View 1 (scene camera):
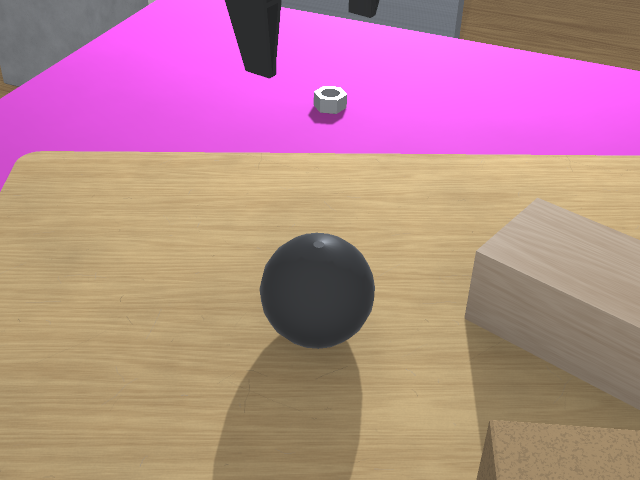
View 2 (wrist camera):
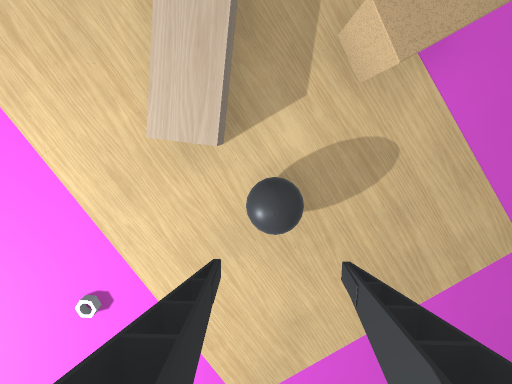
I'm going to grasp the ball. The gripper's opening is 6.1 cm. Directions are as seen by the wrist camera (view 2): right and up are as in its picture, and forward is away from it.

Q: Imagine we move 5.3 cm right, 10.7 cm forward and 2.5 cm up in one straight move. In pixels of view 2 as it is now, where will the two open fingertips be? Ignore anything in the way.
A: (296, 207) and (367, 209)

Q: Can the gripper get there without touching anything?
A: No.

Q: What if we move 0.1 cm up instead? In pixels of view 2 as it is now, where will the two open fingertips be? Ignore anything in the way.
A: (221, 265) and (341, 267)

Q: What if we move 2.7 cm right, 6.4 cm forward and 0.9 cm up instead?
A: (269, 233) and (354, 235)

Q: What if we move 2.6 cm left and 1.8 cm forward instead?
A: (179, 260) and (286, 262)

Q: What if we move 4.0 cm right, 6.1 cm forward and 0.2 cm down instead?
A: (287, 250) and (373, 251)
